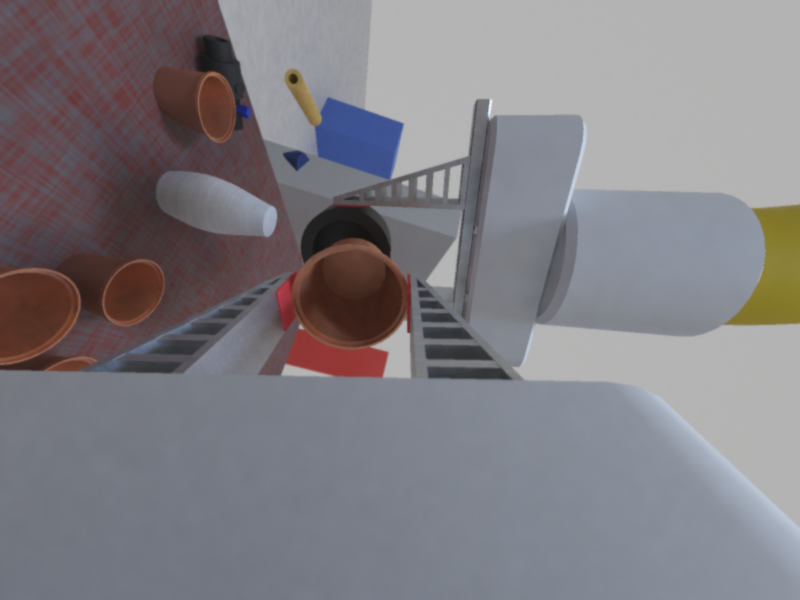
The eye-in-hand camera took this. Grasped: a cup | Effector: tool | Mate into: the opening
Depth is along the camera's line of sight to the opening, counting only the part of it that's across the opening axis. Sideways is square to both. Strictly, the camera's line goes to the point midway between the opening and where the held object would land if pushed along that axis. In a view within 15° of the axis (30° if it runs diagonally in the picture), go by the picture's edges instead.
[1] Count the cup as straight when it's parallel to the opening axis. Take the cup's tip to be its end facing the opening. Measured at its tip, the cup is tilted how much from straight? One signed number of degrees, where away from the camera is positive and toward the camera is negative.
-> +2°

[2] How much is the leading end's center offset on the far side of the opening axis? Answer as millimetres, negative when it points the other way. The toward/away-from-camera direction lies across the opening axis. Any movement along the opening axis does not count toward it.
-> 1.4

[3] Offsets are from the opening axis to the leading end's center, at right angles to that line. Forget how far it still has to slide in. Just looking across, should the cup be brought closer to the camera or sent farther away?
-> closer

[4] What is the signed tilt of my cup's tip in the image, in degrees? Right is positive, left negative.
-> -5°

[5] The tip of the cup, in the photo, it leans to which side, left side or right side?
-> left

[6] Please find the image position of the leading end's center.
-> (354,270)

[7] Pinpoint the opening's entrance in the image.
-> (345,254)

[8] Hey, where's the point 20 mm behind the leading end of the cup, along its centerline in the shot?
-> (353,287)

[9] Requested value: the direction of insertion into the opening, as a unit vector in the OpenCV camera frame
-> [-0.02, -0.46, 0.89]

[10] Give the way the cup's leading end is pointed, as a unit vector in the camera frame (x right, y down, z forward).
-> [-0.12, -0.45, 0.88]

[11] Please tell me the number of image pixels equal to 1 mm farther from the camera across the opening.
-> 1.8

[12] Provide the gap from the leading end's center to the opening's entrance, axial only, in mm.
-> 12.7

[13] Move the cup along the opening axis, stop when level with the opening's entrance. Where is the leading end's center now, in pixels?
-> (357,262)

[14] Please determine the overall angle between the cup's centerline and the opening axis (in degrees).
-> 6
